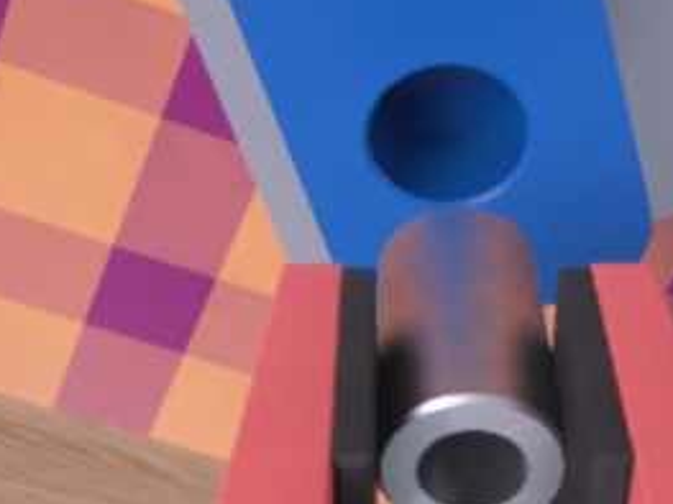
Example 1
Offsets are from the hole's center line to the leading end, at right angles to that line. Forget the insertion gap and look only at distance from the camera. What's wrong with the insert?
Too close to the camera.
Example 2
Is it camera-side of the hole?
Yes.
